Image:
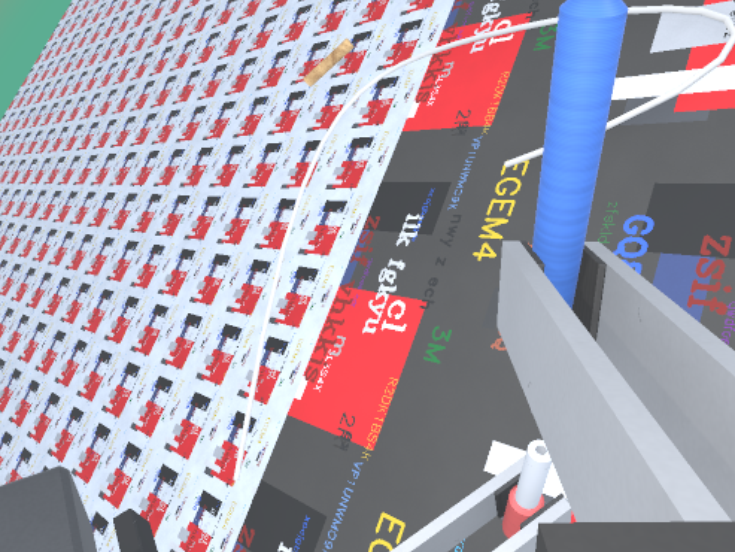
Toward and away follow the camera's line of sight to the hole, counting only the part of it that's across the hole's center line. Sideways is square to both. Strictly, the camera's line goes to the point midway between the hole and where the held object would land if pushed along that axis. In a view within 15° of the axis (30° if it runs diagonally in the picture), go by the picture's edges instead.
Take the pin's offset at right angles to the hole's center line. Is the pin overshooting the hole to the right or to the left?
left
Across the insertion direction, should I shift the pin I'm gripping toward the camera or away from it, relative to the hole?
I should shift it away from the camera.
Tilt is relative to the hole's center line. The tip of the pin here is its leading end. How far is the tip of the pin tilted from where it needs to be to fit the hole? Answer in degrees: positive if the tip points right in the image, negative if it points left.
+3.5°
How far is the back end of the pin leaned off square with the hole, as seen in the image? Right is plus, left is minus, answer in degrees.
-3.5°
